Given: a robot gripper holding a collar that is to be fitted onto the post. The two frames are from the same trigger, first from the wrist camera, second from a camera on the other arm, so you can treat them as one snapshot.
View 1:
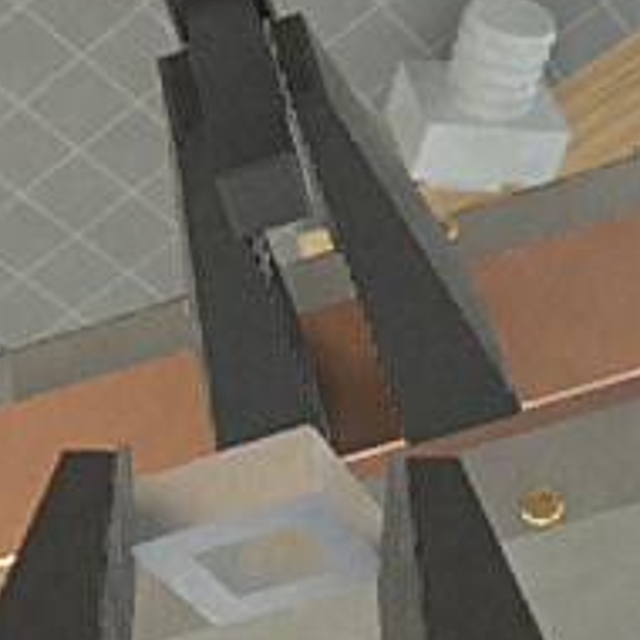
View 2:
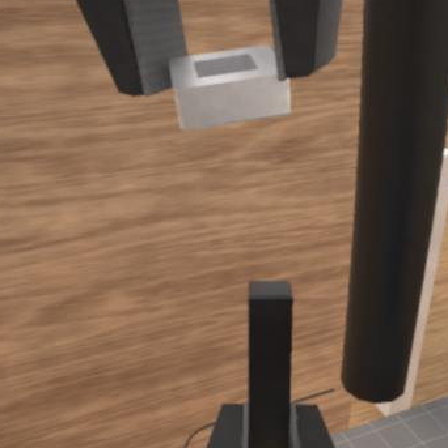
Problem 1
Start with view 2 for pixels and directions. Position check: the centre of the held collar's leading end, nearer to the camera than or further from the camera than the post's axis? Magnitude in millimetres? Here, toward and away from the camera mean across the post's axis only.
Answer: Nearer, 4.7 mm
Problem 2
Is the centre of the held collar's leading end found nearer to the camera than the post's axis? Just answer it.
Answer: Yes
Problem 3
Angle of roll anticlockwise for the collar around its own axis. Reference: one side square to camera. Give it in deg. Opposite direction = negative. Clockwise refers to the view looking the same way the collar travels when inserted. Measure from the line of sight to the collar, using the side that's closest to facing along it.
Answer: 5
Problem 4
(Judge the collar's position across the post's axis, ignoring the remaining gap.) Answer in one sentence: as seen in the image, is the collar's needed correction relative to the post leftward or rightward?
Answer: Its needed correction is rightward.
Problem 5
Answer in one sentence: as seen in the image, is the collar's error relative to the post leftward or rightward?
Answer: Its error is leftward.
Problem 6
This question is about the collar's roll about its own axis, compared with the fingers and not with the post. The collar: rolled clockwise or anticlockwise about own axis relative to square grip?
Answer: Anticlockwise
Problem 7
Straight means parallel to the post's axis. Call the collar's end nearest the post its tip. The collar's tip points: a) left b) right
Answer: b
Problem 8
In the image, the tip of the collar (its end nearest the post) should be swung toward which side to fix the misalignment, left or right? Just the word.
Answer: left
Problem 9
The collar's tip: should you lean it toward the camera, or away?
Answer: toward
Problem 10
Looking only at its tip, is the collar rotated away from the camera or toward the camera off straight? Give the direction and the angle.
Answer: Away from the camera, 15°
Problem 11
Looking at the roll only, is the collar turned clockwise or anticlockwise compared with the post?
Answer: Anticlockwise
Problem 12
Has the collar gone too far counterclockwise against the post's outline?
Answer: Yes
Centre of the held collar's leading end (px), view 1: [257, 495]
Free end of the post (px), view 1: [265, 198]
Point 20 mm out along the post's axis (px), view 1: [300, 352]
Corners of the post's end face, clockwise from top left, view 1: [220, 181], [289, 159], [308, 215], [241, 236]
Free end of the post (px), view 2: [270, 287]
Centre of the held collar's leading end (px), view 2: [229, 105]
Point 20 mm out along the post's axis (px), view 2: [271, 157]
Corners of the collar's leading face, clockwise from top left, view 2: [174, 96], [271, 82], [292, 114], [180, 132]
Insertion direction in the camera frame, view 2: [0.00, 0.93, 0.38]
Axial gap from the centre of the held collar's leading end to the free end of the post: 27.4 mm
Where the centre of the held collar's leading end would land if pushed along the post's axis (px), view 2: [233, 299]
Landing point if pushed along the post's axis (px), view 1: [218, 262]
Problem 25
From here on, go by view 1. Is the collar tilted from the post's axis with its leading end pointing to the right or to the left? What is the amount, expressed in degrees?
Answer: Right, 3 degrees
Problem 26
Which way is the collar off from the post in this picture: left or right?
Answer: left
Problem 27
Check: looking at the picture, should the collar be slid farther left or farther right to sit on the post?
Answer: Farther right
